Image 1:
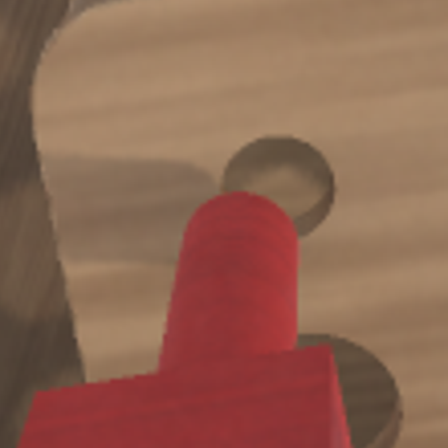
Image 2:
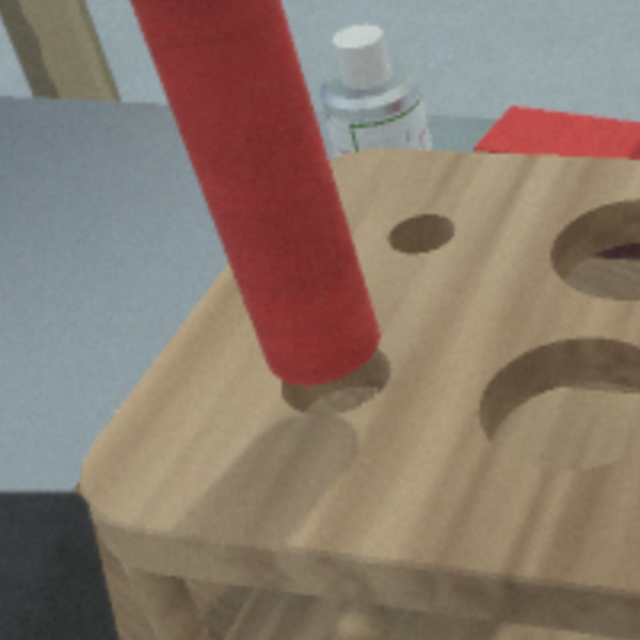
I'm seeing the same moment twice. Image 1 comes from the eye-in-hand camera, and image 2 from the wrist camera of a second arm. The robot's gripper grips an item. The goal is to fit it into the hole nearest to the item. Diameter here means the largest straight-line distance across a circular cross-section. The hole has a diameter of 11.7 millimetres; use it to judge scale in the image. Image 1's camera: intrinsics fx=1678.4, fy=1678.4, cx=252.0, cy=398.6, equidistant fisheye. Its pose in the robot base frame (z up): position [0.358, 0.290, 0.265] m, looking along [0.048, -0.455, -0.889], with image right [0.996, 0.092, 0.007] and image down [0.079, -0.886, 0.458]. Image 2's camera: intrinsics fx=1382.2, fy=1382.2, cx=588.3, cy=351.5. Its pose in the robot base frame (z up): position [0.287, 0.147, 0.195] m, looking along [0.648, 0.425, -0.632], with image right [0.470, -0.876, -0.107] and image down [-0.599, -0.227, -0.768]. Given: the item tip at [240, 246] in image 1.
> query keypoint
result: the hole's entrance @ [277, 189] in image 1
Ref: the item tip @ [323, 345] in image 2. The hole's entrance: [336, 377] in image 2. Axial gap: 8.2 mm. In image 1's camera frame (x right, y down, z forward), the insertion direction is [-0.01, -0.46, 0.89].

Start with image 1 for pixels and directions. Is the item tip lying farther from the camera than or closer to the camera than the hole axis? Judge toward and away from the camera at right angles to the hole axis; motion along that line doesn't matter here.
farther

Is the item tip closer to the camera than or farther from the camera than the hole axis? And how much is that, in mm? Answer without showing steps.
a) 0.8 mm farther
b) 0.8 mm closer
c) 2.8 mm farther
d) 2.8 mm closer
c

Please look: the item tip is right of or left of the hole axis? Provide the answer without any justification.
left

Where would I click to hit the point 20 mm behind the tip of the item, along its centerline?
[230, 331]

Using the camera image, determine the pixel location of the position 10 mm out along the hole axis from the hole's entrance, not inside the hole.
[280, 225]

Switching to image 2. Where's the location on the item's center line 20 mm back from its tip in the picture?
[266, 178]

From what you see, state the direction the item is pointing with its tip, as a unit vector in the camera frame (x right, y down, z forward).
[0.12, 0.74, 0.66]

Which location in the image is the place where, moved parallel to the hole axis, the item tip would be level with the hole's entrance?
[341, 406]

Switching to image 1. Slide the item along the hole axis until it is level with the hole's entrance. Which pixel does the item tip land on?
[240, 216]

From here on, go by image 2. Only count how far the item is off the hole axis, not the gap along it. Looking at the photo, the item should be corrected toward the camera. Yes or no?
No

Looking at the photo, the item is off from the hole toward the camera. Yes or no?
Yes
